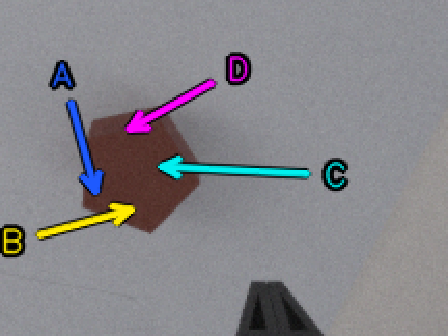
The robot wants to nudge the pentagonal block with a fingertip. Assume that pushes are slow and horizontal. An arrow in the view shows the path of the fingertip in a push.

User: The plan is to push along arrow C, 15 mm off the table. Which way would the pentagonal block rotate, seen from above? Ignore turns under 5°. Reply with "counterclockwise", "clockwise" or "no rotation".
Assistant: no rotation
